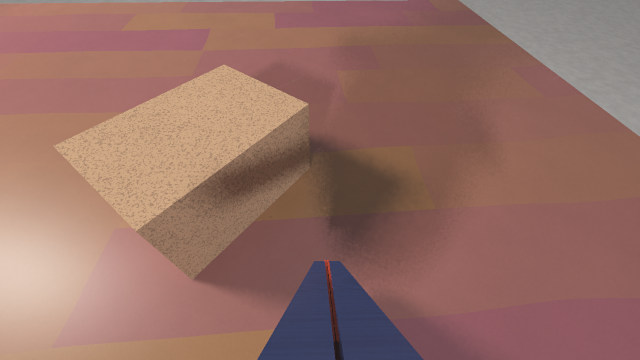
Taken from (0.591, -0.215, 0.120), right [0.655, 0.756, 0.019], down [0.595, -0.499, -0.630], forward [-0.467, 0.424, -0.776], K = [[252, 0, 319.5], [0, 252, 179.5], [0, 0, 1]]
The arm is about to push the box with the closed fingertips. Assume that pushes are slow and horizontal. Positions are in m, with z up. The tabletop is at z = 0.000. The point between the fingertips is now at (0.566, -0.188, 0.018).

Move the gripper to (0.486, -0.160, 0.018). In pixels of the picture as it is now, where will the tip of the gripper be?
(271, 137)

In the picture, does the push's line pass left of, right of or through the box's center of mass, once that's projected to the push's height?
Right of it

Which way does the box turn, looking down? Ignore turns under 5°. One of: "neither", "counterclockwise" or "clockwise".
counterclockwise
